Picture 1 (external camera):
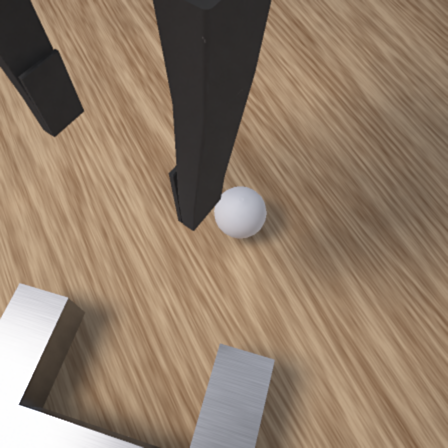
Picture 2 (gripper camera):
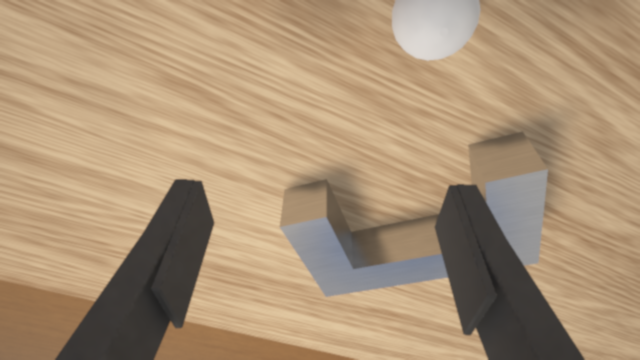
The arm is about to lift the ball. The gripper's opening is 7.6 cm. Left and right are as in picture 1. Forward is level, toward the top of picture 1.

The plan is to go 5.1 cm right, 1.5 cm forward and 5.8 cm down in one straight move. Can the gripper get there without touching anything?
Yes
